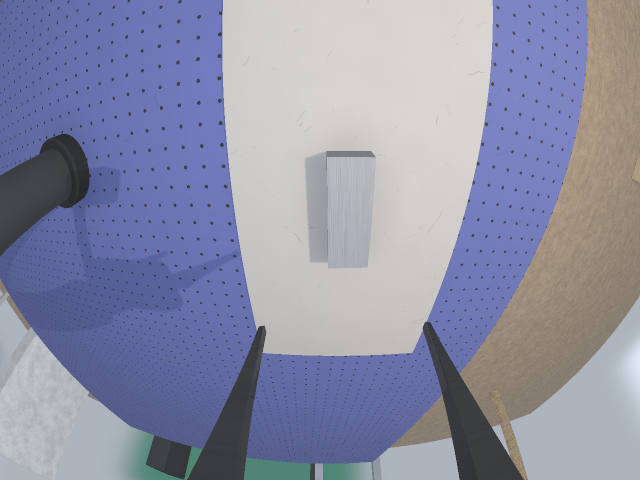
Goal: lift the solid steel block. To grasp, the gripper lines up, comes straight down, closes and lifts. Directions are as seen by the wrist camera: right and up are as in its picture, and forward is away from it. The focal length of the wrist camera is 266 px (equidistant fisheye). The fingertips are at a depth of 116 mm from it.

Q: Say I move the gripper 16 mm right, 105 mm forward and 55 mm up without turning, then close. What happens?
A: The fingers miss it, and close on air.

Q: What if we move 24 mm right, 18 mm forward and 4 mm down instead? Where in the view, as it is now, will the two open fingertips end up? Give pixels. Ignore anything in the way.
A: [317, 324] and [448, 317]

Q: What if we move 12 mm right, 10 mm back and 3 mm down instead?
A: [290, 343] and [454, 334]
